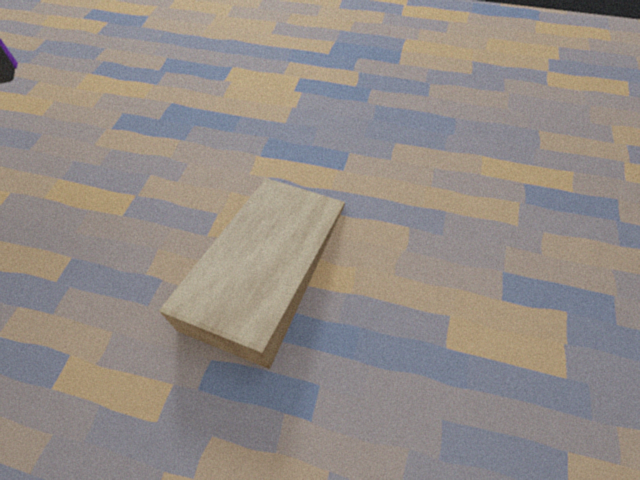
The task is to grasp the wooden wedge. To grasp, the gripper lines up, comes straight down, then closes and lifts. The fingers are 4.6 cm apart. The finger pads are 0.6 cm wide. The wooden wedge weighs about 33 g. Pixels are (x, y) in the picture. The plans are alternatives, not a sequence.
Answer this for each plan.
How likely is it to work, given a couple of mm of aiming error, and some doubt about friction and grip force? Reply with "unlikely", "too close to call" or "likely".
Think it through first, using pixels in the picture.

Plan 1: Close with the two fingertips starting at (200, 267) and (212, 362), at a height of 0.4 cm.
Way in: clear.
The fingers overlap it by 1.9 cm from their tips.
They meet a corner or a slope.
That's too steep for friction to hold.
Answer: unlikely

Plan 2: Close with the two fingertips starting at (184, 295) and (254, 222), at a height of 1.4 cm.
Way in: a finger hits the wooden wedge at (169, 301).
Answer: unlikely
